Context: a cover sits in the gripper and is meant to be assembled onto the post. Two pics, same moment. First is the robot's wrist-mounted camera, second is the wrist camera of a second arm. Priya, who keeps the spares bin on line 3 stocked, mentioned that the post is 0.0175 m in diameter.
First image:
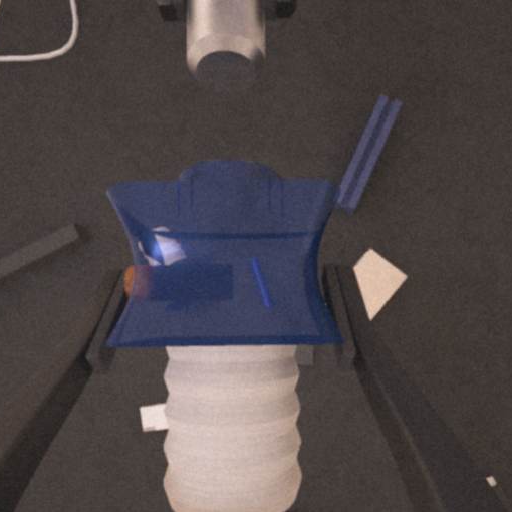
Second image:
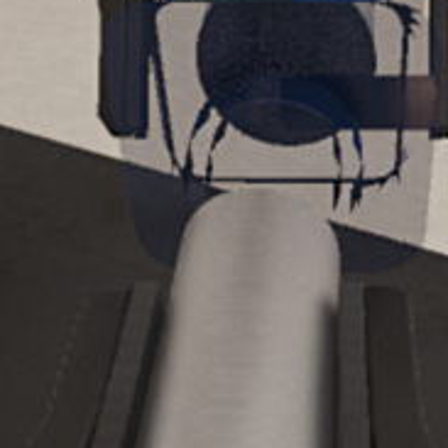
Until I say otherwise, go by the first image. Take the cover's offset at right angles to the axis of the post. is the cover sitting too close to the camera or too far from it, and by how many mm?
too far from the camera, 6.0 mm
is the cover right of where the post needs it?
yes
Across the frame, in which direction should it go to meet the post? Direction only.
left
